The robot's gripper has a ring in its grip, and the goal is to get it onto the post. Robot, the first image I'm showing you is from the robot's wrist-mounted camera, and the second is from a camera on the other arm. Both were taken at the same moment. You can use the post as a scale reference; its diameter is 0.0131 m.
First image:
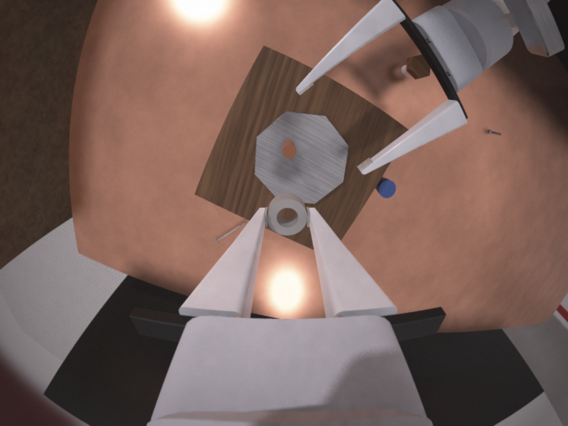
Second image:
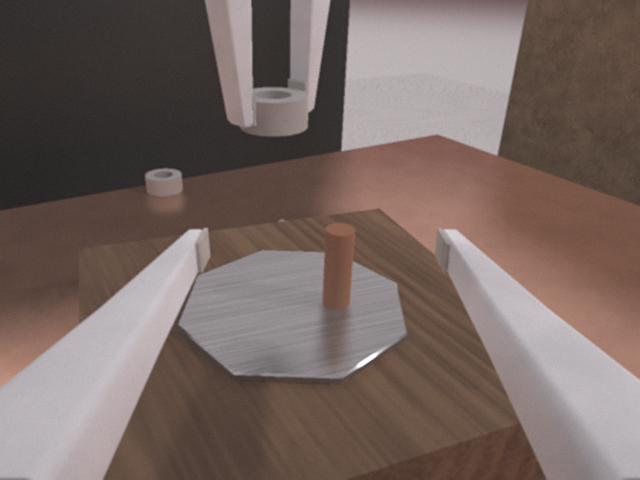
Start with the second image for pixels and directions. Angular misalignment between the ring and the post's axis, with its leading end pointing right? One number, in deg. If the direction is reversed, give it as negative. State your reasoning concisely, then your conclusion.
Leading end at (274, 126)
10 mm back along its center line: (273, 104)
If it were straight, that would be at (274, 104)
The difference has a component of 0.5 px left
At about 2.23 px/mm, that's 0.5 / 2.23 = 0.2 mm
Its rear end leans asin(0.2 / 10) = 1° that way, so its leading end points right
Answer: 1

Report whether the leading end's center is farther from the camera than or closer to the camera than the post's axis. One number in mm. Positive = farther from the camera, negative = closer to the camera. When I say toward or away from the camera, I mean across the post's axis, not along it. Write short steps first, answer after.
Leading end at (274, 126), post at (340, 229)
Gap along the axis ≈ 36.4 mm
Pushed straight on, it lands at (274, 200)
Its miss has a component of 27.3 px farther from the camera
Scale that way ≈ 0.89 px/mm
Offset = 27.3 / 0.89 = 30.7 mm
Answer: 30.7

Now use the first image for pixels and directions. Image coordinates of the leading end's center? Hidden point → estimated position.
(286, 210)

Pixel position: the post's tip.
(289, 151)

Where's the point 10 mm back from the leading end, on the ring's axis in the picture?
(287, 215)

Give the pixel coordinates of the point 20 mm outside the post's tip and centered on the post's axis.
(289, 154)

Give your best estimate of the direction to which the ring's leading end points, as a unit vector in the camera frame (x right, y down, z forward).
[-0.02, -0.39, 0.92]

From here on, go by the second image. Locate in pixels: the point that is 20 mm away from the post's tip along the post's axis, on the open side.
(343, 186)

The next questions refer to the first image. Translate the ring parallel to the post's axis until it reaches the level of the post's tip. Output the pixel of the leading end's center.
(286, 196)
